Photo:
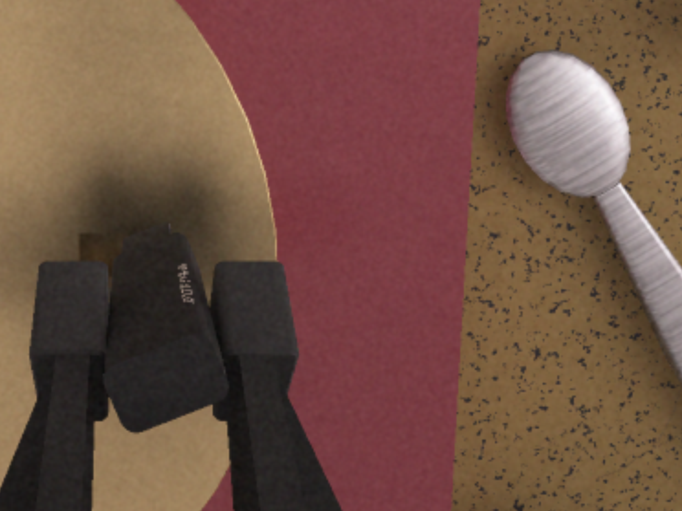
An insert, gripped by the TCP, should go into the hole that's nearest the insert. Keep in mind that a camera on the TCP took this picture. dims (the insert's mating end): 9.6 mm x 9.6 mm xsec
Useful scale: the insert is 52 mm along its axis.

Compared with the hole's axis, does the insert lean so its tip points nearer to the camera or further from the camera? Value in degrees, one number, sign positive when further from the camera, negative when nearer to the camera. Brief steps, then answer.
Tip at (154, 250)
50 mm back along its center line: (165, 377)
If it were straight, that would be at (165, 385)
The difference has a component of 8.4 px nearer to the camera
At about 7.17 px/mm, that's 8.4 / 7.17 = 1.2 mm
Its tail end leans asin(1.2 / 50) = 1° that way, so its tip points further from the camera
Answer: 1

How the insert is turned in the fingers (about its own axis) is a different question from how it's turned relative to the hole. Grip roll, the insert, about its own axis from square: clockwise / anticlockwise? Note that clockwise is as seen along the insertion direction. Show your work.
Across its tip, its midline runs from (133, 259) to (175, 242)
Square in the fingers, that would run from (131, 250) to (177, 250)
So it's rolled about 22° anticlockwise
Answer: anticlockwise

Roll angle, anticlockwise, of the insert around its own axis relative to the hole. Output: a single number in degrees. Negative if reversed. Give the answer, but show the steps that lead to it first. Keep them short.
Across its tip, its midline runs from (133, 259) to (175, 242)
Matched to the hole, that would run from (131, 250) to (177, 250)
So it's rolled about 22° anticlockwise
Answer: 22

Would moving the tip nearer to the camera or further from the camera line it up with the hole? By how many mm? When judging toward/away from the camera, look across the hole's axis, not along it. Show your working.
Tip at (154, 250), hole at (105, 259)
Gap along the axis ≈ 0.3 mm
Pushed straight in, it lands at (154, 250)
Its miss has a component of 10.3 px nearer to the camera
Scale that way ≈ 4.84 px/mm
Offset = 10.3 / 4.84 = 2.1 mm
Answer: further, 2.1 mm
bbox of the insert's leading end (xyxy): [124, 221, 184, 279]
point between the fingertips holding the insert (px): (159, 298)
